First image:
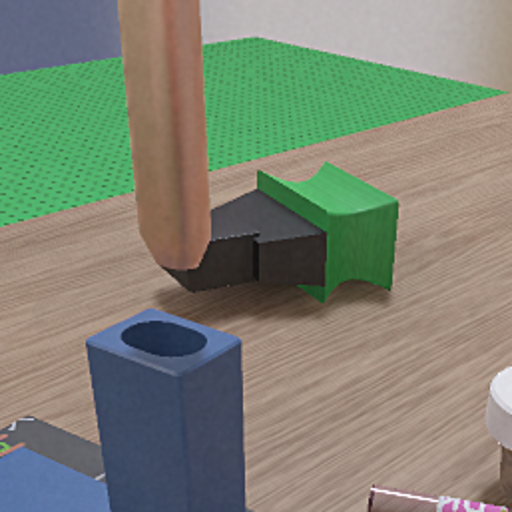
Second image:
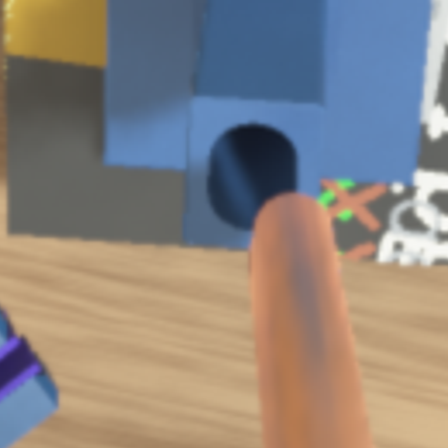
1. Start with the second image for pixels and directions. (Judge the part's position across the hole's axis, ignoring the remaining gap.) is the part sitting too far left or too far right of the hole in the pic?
too far right

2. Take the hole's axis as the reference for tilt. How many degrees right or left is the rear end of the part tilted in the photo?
5° right.

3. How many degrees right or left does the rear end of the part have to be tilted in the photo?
5° left.

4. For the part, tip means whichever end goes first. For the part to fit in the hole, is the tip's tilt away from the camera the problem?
Yes

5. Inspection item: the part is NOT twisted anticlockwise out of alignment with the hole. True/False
True
